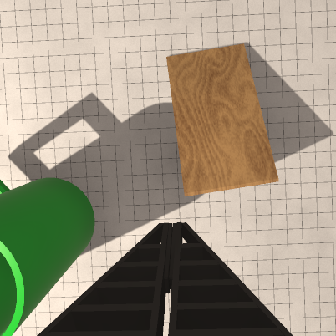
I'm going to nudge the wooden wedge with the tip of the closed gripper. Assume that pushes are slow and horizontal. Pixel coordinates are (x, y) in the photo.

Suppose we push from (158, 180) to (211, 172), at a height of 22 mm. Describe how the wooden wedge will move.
It slides, and turns counterclockwise by about 30° (seen from above).
